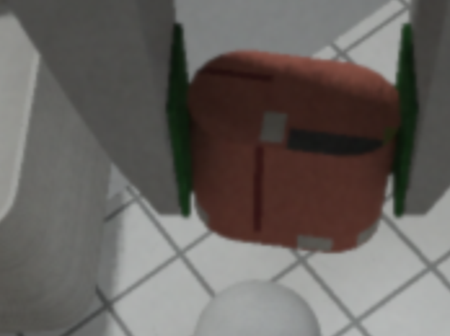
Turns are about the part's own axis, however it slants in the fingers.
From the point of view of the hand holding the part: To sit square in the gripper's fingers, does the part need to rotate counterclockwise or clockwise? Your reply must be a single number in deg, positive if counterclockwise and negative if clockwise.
7
